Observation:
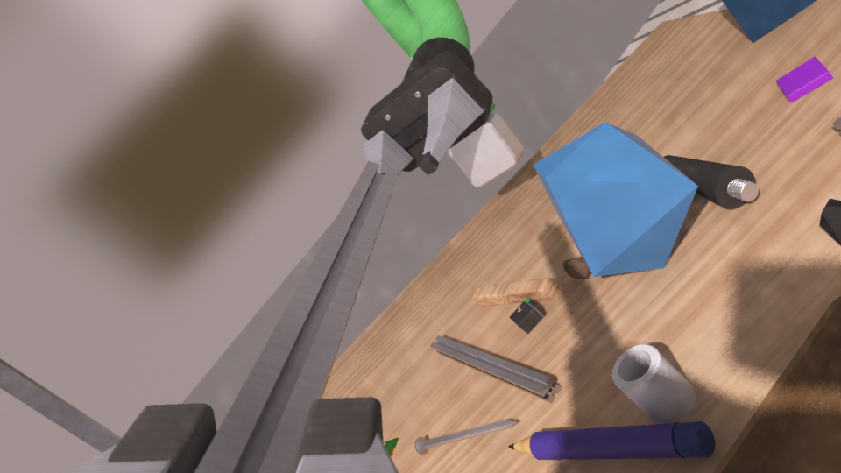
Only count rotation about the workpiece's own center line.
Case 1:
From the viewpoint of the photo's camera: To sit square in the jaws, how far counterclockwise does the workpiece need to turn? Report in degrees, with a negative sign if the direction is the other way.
18.6
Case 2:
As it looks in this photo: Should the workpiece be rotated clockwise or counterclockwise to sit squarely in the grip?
counterclockwise
